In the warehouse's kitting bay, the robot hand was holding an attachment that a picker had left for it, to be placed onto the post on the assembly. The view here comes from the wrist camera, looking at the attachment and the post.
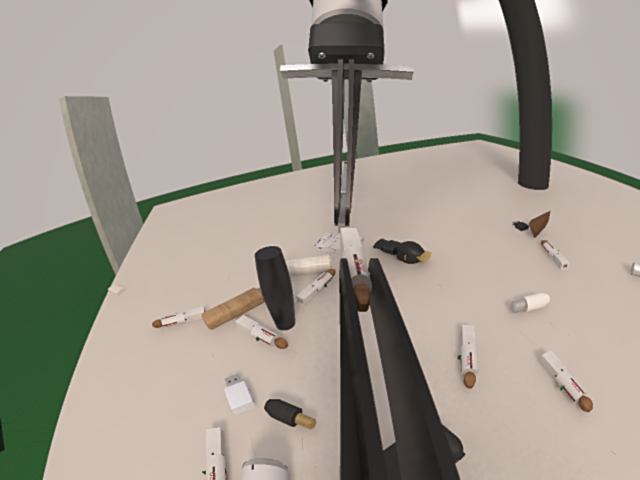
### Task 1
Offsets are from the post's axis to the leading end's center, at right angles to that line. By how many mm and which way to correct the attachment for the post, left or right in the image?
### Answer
5 mm left
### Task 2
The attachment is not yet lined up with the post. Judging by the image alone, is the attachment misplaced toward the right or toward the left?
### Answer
Toward the right
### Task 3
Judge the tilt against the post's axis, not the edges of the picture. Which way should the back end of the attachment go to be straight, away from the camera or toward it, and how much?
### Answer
Away from the camera, 1.8 degrees.
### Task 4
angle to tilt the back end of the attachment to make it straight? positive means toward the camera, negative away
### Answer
-1.8°
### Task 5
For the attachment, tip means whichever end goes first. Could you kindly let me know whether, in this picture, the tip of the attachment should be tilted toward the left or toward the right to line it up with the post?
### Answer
The tip should be tilted toward the right.
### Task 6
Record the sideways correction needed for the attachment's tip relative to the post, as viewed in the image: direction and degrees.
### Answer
Right, 7.3°
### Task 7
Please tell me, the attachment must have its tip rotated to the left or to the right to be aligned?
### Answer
To the right.
